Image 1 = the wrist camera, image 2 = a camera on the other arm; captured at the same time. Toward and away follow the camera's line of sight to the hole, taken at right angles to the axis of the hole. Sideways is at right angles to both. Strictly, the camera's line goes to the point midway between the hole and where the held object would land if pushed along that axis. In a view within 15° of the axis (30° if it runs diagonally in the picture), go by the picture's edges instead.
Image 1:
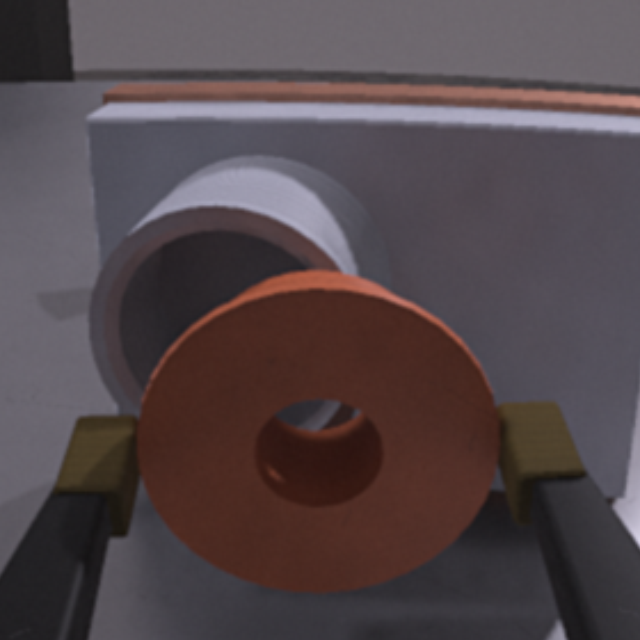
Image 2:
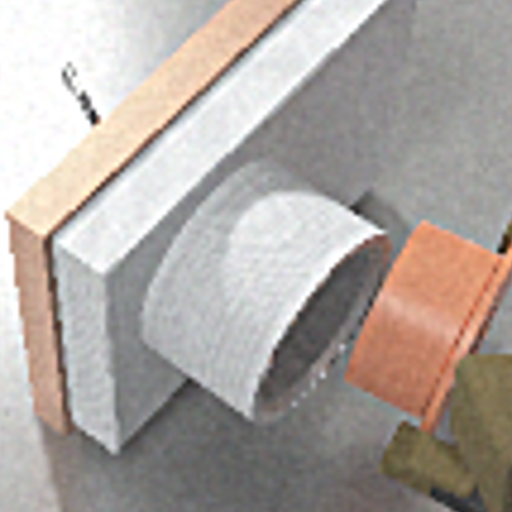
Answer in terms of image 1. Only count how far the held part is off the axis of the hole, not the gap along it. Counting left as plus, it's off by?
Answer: -16.0 mm
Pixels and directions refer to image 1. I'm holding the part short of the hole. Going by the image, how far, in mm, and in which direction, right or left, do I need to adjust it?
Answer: 16.0 mm, left
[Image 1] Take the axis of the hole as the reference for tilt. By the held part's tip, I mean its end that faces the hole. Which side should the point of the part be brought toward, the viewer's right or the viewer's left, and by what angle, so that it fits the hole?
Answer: The viewer's right, 11°
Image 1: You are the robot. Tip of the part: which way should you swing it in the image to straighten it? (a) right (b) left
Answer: a
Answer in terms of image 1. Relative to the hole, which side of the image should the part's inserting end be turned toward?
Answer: Right
